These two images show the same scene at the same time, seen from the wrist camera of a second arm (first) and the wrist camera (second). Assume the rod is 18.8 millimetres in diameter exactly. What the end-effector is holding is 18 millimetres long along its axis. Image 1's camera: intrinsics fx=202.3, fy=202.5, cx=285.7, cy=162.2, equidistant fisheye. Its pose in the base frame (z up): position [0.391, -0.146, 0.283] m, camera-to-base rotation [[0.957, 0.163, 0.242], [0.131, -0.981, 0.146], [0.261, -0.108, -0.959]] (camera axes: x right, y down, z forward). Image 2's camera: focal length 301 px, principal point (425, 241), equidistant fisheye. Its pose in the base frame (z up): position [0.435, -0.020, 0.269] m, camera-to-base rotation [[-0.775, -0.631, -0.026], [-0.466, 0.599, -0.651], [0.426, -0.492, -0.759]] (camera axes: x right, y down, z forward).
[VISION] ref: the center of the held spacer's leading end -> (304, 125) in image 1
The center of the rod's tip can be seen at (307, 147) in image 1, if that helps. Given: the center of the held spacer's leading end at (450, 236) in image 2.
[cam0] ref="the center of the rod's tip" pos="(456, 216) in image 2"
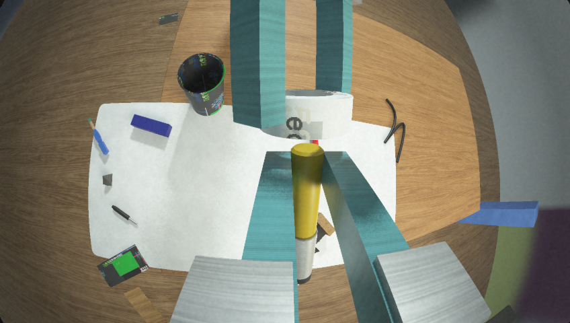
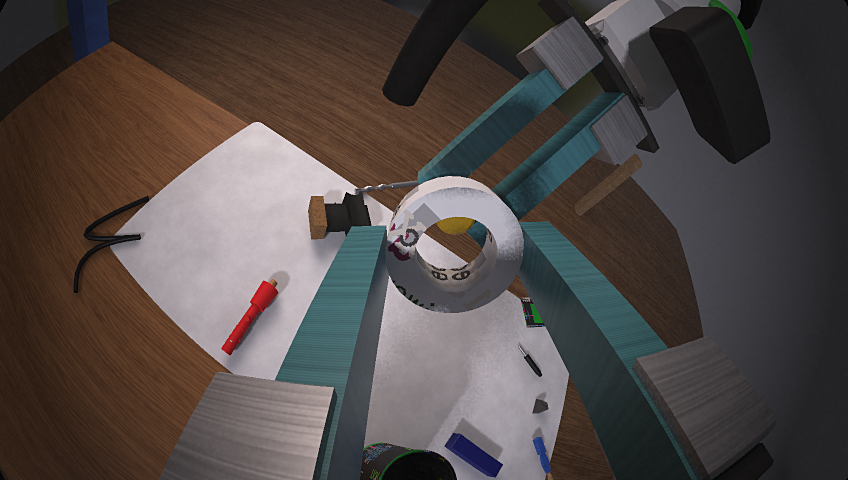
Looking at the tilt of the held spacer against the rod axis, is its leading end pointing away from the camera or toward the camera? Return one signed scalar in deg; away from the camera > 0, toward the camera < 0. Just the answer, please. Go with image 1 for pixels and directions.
+1

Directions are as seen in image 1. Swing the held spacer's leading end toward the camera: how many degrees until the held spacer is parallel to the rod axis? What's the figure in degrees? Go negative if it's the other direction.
+1

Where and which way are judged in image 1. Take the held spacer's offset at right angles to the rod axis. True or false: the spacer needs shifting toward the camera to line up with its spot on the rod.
True

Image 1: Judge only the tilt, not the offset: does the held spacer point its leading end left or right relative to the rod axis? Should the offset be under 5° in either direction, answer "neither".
neither

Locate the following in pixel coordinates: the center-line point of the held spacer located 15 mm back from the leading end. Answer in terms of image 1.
(305, 99)

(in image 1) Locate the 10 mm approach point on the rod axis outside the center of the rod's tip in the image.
(308, 130)

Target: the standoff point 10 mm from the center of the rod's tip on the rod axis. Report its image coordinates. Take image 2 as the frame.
(458, 224)

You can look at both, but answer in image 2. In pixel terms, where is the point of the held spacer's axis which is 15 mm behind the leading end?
(455, 252)

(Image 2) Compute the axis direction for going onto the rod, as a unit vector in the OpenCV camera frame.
[-0.02, -0.41, 0.91]

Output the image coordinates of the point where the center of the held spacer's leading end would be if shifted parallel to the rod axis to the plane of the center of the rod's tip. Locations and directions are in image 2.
(448, 227)

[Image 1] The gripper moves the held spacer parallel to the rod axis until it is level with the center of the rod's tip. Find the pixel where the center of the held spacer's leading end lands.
(304, 143)

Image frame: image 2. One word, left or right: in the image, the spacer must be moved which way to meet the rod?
right

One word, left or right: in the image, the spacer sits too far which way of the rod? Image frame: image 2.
left
